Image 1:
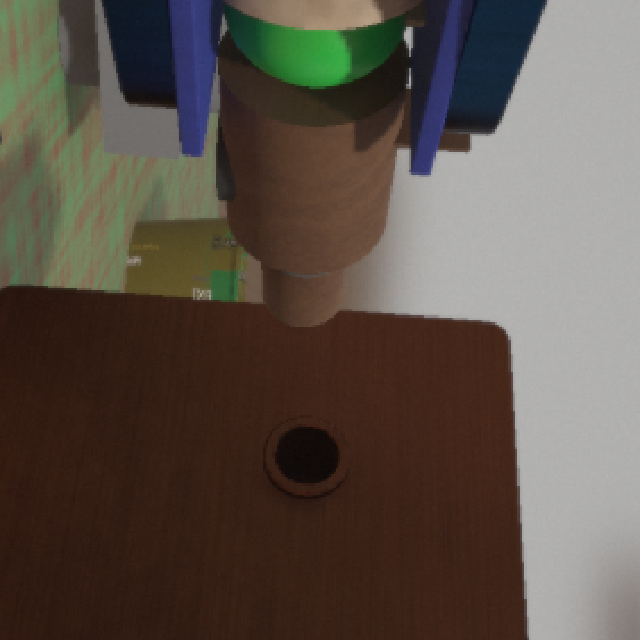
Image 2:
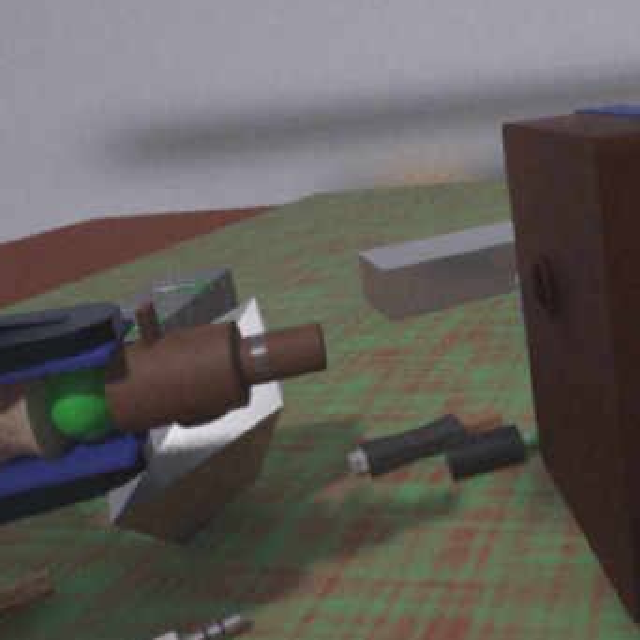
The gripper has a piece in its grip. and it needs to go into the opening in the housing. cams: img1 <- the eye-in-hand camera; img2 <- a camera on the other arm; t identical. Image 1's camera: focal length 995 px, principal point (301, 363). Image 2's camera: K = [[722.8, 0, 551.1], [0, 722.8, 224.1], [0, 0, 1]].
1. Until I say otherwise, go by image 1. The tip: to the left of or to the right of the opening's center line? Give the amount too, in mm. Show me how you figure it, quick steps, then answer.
Tip at (303, 294), opening at (307, 453)
Gap along the axis ≈ 47.2 mm
Pushed straight in, it lands at (287, 460)
Its miss has a component of 18.6 px to the left
Scale that way ≈ 6.08 px/mm
Offset = 18.6 / 6.08 = 3.1 mm
Final answer: 3.1 mm left

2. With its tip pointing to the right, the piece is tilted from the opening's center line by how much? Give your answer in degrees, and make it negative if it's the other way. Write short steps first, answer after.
Tip at (303, 294)
30 mm back along its center line: (311, 116)
If it were straight, that would be at (319, 117)
The difference has a component of 8.1 px to the left
At about 10.21 px/mm, that's 8.1 / 10.21 = 0.8 mm
Its rear end leans asin(0.8 / 30) = 2° that way, so its tip points to the right
Final answer: 2

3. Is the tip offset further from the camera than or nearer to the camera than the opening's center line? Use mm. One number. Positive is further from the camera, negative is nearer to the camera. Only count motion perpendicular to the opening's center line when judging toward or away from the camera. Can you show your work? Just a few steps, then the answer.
Image 1: tip at (303, 294), opening at (307, 453)
Image 2: tip at (323, 345), opening at (539, 288)
Let g be the gap along the axis, d the offset away from image 1's camera, and s the offset to the right in image 1
s ≈ -3.1 mm
In image 1 it looks 19.4 mm out along the axis: 0.44 g + 0.9 d + 0.02 s = 19.4
In image 2 it looks 45.9 mm out along the axis: 0.97 g + 0.21 d - 0.08 s = 45.9
Solving: g = 47.4 mm, d = -1.5 mm
Final answer: -1.5
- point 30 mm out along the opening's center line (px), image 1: (319, 359)
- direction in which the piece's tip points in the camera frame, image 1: [-0.03, 0.52, 0.85]
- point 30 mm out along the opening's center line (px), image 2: (404, 313)
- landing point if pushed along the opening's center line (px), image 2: (542, 303)
